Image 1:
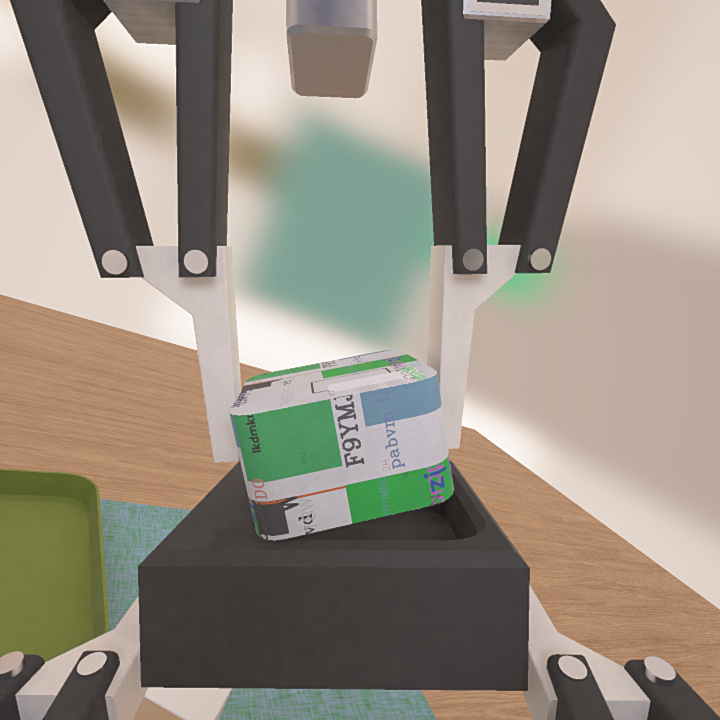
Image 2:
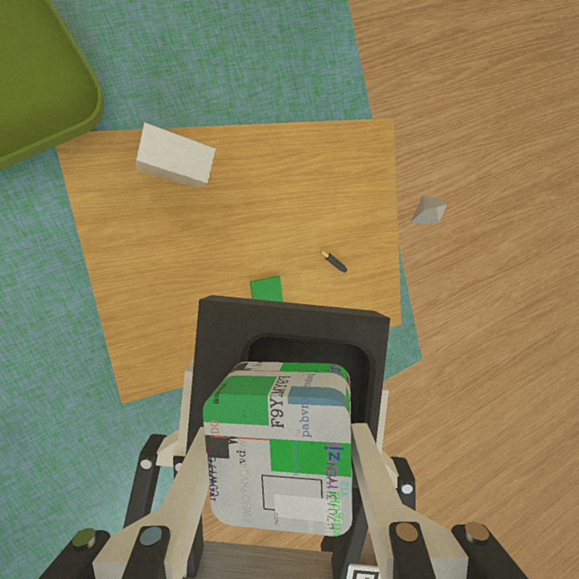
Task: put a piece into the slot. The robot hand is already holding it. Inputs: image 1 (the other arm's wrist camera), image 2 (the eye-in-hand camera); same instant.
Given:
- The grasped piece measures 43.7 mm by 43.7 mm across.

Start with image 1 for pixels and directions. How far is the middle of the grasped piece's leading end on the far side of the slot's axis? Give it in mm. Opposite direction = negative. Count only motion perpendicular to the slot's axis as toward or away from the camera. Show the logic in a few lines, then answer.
Image 1: leading end at (348,477), slot at (367,494)
Image 2: leading end at (290,419), slot at (304,403)
Let g be the gap along the axis, d the offset away from image 1's camera, and s the offset to the right in image 1
s ≈ -5.0 mm
In image 1 it looks 3.9 mm out along the axis: 0.94 g + 0.34 d + 0.01 s = 3.9
In image 2 it looks 4.7 mm out along the axis: 0.36 g - 0.91 d + 0.21 s = 4.7
Solving: g = 5.7 mm, d = -4.1 mm
=> -4.1

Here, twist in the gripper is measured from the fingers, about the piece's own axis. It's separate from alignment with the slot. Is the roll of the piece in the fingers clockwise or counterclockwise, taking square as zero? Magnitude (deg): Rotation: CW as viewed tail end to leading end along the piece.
1 deg counterclockwise

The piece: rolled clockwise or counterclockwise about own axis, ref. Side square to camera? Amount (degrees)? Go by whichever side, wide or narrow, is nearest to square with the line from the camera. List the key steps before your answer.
Across its leading end, its midline runs from (261,496) to (431,459)
Square to the camera, that would run from (262,495) to (432,460)
So it's rolled about 2° counterclockwise
=> 2 deg counterclockwise

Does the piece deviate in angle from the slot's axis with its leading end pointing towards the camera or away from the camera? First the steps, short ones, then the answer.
If it were straight, the piece would be seen about 72° from end-on
It's seen about 66° from end-on
Its tail end leans 72 - 66 = 6° towards the camera, so its leading end points away from the camera
=> away

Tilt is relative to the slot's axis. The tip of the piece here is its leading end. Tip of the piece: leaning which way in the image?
Right

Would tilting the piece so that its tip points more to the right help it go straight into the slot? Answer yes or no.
no

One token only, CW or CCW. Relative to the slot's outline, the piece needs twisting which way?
CW

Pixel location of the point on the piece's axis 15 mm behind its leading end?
(337,421)

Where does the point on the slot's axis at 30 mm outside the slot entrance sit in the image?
(367,380)

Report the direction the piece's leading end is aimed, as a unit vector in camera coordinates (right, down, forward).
[0.17, 0.97, 0.17]

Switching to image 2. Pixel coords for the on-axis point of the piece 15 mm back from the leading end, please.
(283,442)

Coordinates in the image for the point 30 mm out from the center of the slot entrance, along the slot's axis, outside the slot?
(309,441)

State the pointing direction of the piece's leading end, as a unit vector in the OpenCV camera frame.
[0.17, -0.15, 0.97]

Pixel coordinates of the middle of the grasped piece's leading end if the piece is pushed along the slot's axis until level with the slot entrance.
(290,412)

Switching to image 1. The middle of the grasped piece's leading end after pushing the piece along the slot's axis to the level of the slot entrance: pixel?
(348,499)
